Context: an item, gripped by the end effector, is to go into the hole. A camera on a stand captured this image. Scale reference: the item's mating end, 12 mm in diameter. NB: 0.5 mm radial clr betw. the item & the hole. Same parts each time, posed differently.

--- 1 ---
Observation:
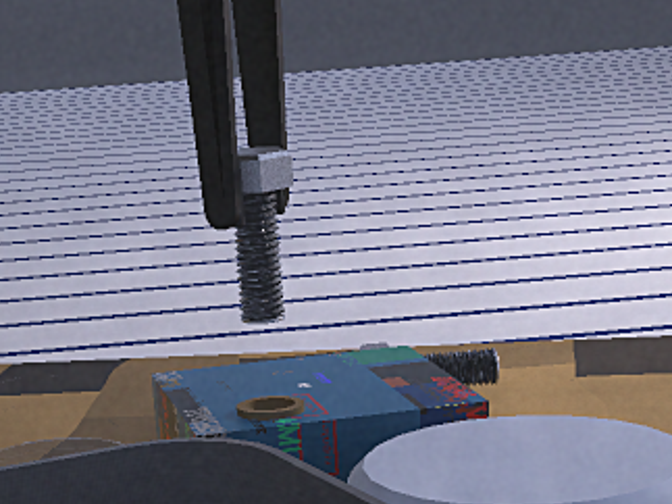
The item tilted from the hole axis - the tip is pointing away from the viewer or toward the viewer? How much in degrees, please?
0°
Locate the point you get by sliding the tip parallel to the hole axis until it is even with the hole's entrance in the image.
(268, 399)
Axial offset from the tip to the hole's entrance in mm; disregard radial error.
21.2 mm

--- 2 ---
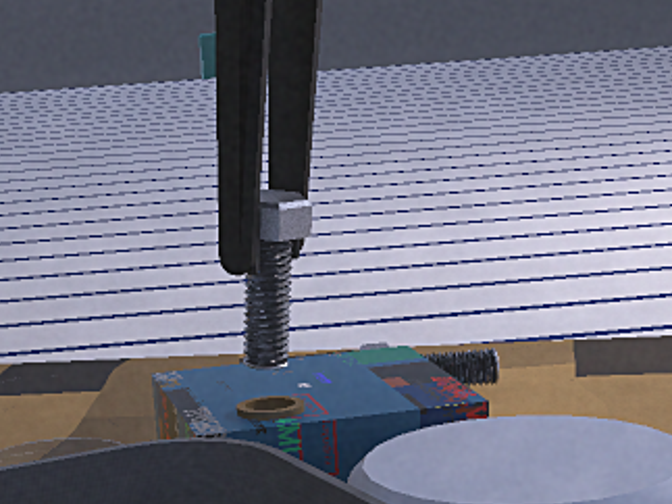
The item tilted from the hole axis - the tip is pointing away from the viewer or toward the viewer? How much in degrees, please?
Away, 3°
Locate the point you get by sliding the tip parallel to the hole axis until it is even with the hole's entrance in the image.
(268, 408)
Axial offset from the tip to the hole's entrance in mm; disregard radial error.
11.5 mm

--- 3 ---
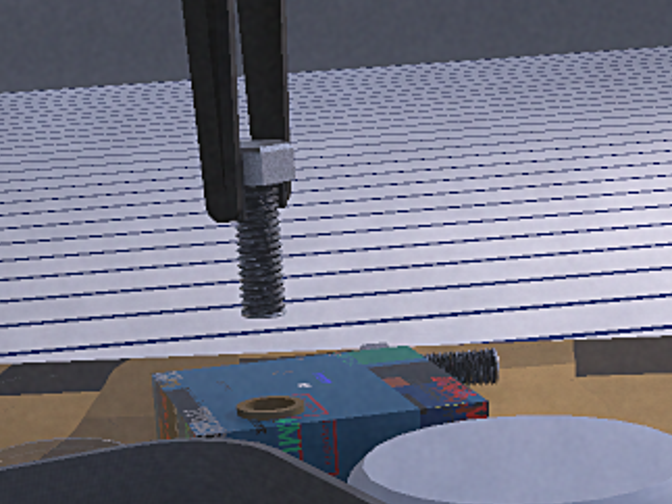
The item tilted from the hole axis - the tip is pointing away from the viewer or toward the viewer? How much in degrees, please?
0°
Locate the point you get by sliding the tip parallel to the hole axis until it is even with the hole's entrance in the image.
(270, 404)
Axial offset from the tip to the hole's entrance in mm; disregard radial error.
23.5 mm

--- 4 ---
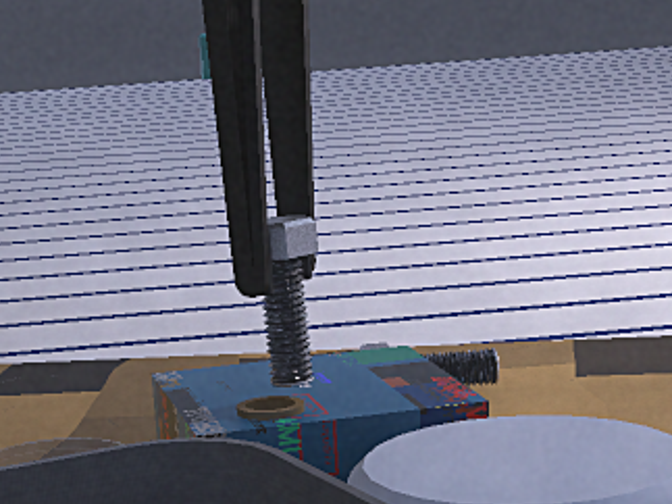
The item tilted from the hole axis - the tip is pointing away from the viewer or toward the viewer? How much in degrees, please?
Toward, 3°
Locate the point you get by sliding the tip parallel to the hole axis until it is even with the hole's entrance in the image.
(292, 392)
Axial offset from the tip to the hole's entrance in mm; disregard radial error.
2.5 mm

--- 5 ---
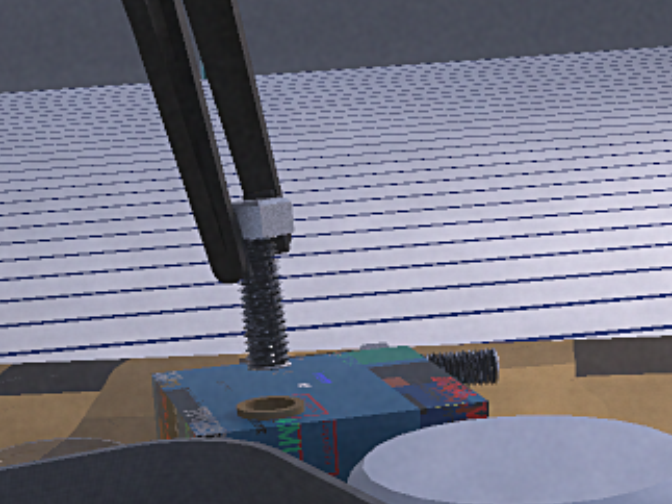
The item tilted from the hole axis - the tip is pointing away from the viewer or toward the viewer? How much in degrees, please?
Toward, 6°
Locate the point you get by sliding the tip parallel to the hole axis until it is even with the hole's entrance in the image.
(271, 400)
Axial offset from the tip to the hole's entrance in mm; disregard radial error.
8.7 mm

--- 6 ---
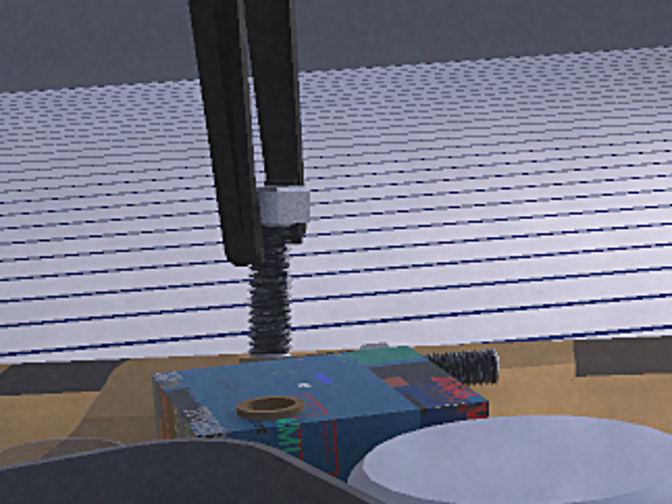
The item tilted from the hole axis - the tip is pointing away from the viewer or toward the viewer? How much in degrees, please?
Toward, 7°
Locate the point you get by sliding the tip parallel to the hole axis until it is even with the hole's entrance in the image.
(273, 402)
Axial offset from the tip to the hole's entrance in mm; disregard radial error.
12.3 mm

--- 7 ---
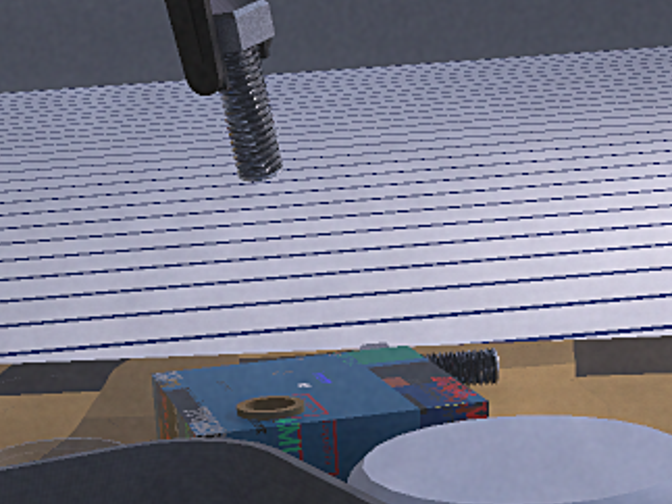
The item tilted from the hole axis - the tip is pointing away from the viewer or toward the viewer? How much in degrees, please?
Away, 13°
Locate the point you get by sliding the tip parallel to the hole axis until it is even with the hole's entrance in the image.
(277, 404)
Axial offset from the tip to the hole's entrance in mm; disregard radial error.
59.3 mm

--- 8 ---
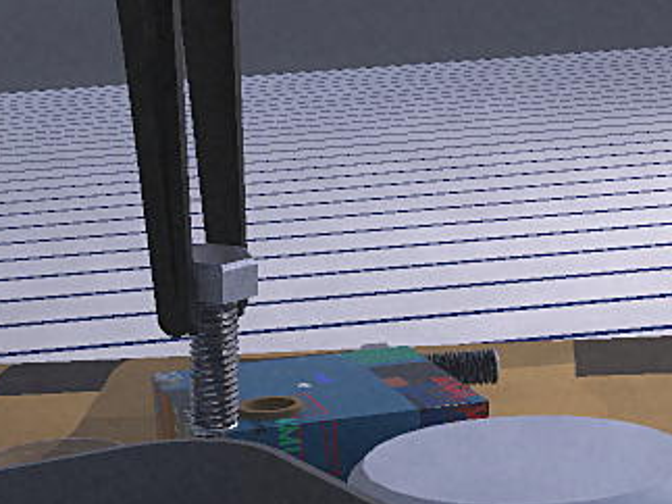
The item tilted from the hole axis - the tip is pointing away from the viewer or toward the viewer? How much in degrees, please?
Away, 7°
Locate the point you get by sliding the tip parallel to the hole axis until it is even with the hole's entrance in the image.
(215, 434)
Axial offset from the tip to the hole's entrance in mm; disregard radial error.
2.5 mm
